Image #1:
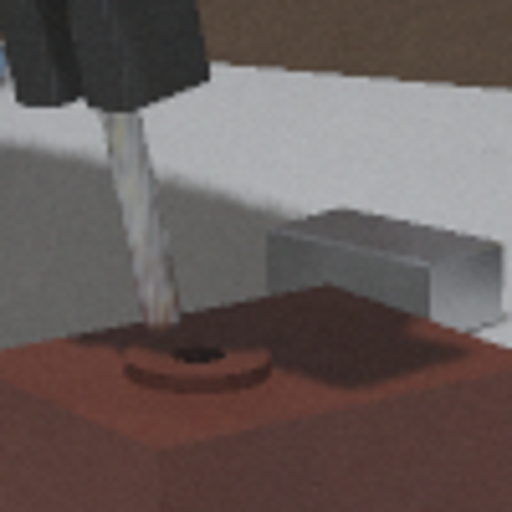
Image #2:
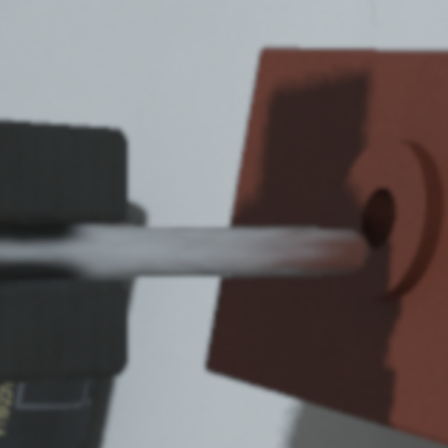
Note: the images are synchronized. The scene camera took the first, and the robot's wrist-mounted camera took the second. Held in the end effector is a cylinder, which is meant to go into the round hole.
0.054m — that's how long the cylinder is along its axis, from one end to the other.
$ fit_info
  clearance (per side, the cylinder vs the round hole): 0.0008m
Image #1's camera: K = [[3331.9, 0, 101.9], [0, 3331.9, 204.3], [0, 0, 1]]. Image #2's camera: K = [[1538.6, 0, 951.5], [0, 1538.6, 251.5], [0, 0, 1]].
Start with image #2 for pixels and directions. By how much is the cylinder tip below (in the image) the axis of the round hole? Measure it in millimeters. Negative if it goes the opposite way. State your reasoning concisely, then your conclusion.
Tip at [363, 252], round hole at [378, 217]
Gap along the axis ≈ 1.8 mm
Pushed straight in, it lands at [381, 254]
Its miss has a component of 35.7 px down in the image
Scale that way ≈ 10.88 px/mm
Offset = 35.7 / 10.88 = 3.3 mm
Answer: 3.3
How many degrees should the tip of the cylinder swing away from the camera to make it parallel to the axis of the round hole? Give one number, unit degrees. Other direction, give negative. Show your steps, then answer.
If it were straight, the cylinder would be seen about 60° from end-on
It's seen about 51° from end-on
Its tail end leans 60 - 51 = 9° towards the camera, so its tip points away from the camera
Answer: -9
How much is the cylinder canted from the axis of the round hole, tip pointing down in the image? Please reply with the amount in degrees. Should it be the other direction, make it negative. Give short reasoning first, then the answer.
Tip at [363, 252]
30 mm back along its center line: [26, 252]
If it were straight, that would be at [0, 200]
The difference has a component of 45.7 px down in the image
At about 13.43 px/mm, that's 45.7 / 13.43 = 3.4 mm
Its tail end leans asin(3.4 / 30) = 7° that way, so its tip points up in the image
Answer: -7
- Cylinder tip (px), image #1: [166, 332]
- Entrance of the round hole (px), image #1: [197, 354]
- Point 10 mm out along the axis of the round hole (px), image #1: [197, 260]
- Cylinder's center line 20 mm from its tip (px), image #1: [127, 147]
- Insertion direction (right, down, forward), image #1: [0.00, 0.97, 0.25]
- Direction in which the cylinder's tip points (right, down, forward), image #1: [0.20, 0.95, 0.24]
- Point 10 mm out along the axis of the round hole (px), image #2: [274, 201]
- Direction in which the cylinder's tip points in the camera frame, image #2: [0.50, 0.00, 0.87]
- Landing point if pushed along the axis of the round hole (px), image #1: [166, 349]
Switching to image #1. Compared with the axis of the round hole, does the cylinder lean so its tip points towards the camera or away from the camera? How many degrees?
0°
